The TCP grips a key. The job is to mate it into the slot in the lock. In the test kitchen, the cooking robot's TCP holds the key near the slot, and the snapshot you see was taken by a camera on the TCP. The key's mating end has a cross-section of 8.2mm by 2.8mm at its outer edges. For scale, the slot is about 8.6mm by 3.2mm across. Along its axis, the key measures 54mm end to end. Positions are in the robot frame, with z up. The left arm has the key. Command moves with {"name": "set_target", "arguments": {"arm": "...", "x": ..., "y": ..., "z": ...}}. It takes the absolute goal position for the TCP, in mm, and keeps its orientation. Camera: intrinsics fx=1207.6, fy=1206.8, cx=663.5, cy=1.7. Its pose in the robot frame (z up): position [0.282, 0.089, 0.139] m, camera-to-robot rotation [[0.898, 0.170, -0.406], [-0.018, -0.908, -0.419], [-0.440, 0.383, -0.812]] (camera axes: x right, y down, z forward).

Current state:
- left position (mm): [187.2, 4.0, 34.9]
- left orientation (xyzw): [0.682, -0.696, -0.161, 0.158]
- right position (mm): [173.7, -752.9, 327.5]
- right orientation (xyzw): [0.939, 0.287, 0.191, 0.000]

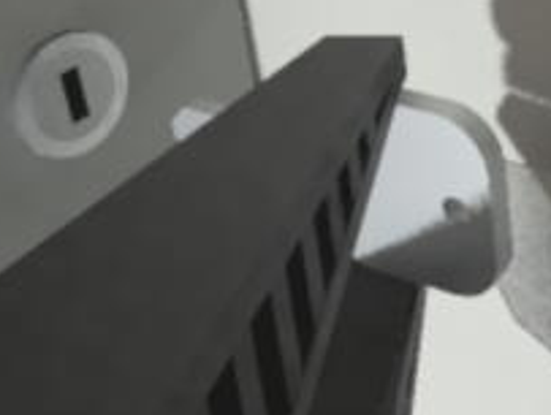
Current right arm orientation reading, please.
[0.939, 0.287, 0.191, 0.000]

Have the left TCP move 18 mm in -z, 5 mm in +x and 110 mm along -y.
{"name": "set_target", "arguments": {"arm": "left", "x": 192.2, "y": -106.0, "z": 16.9}}

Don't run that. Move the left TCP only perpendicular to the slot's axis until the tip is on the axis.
{"name": "set_target", "arguments": {"arm": "left", "x": 187.2, "y": 4.0, "z": 34.9}}
